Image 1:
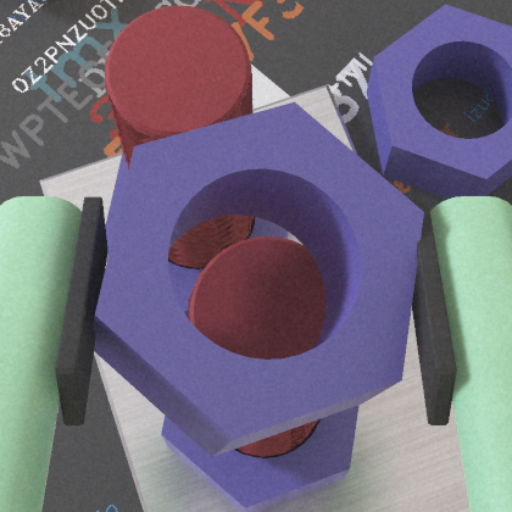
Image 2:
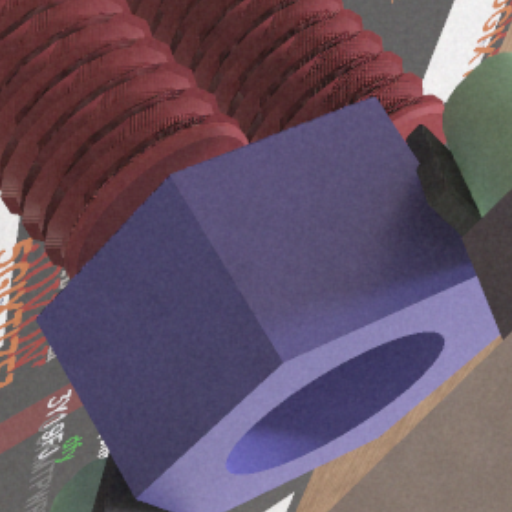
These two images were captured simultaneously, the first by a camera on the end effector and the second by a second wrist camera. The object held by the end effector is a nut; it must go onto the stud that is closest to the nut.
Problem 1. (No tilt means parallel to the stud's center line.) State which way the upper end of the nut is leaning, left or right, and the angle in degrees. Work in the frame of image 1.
Right, 9.5 degrees
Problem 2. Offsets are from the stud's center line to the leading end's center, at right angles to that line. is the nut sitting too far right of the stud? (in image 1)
no
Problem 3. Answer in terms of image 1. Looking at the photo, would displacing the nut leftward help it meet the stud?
No
